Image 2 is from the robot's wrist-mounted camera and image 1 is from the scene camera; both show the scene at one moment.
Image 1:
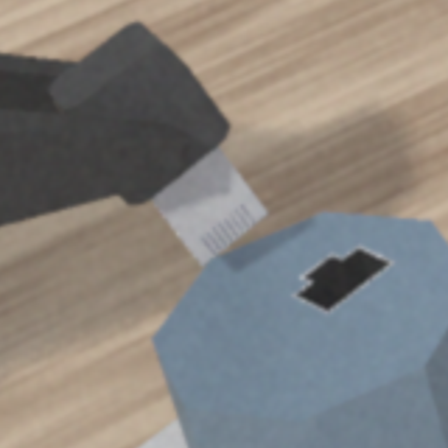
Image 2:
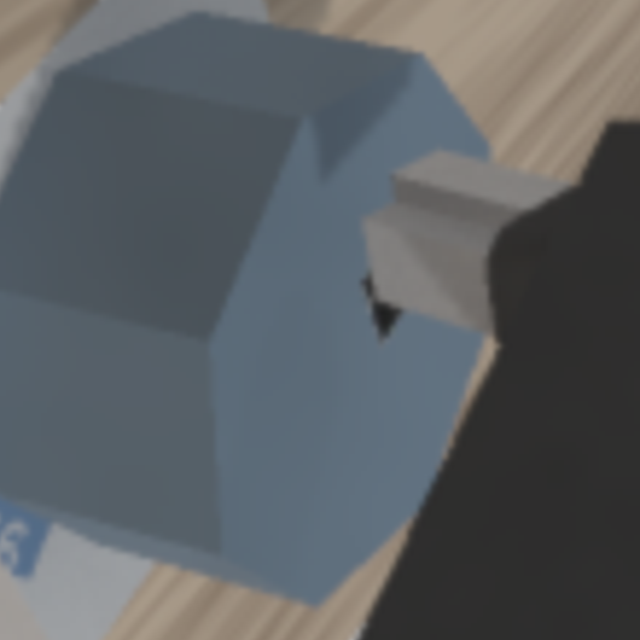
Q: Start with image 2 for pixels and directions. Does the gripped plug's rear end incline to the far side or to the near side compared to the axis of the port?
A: near side
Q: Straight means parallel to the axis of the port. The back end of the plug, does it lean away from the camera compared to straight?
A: No
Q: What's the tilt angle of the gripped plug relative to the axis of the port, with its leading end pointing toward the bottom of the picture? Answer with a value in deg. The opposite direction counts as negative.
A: -3
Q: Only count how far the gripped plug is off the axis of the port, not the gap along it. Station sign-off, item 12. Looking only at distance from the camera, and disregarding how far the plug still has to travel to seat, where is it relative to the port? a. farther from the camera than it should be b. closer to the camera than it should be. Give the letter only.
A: b
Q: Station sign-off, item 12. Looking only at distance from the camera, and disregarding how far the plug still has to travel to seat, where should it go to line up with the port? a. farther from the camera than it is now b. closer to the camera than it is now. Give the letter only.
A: a
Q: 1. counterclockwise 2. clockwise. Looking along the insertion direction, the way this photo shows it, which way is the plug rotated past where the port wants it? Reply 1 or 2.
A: 2
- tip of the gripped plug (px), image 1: x=228, y=232
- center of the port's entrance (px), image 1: x=343, y=279
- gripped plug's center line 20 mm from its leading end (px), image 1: x=153, y=131
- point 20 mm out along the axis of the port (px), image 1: x=310, y=165
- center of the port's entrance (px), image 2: x=406, y=261
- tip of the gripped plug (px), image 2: x=423, y=227
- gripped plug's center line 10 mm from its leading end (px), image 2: x=521, y=255
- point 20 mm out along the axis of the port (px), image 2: x=624, y=310
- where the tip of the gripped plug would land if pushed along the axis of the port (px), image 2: x=325, y=206
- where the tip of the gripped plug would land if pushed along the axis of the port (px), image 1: x=243, y=279
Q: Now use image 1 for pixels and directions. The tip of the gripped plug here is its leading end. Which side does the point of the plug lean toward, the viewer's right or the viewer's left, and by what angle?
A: The viewer's right, 17°
